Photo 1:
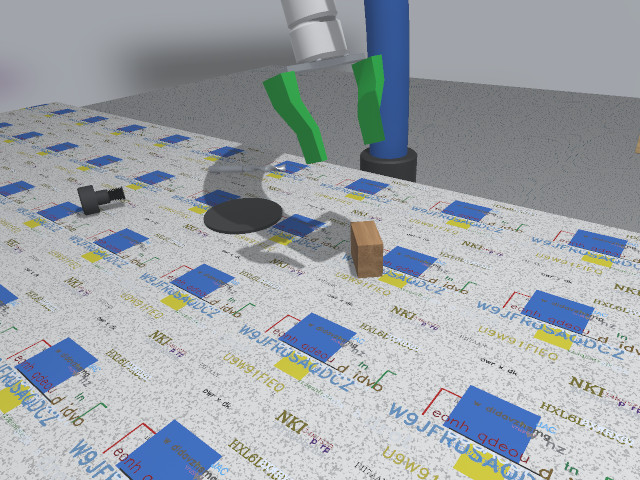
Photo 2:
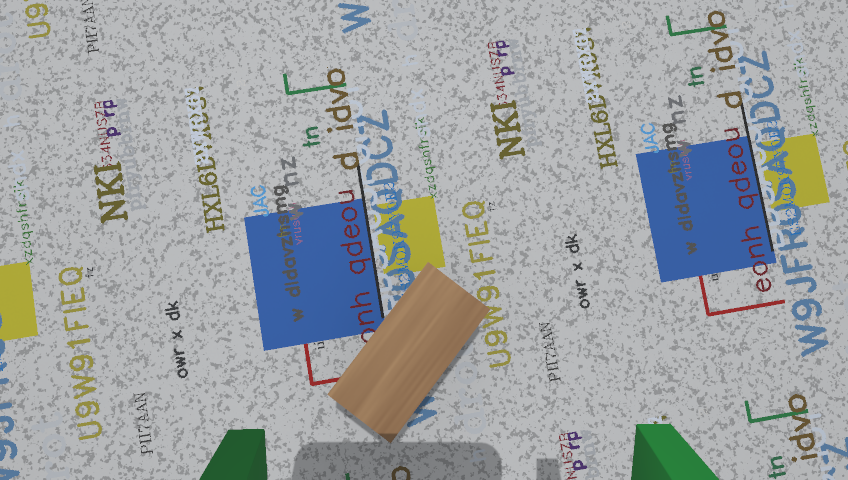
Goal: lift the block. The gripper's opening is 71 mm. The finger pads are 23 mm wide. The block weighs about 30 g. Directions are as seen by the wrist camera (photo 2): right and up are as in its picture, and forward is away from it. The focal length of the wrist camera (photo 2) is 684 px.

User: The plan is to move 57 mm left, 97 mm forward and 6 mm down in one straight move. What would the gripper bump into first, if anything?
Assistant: The block

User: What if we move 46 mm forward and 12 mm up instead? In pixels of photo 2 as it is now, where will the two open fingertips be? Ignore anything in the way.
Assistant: [308, 373] and [578, 371]

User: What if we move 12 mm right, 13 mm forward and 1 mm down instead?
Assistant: [338, 467] and [667, 462]
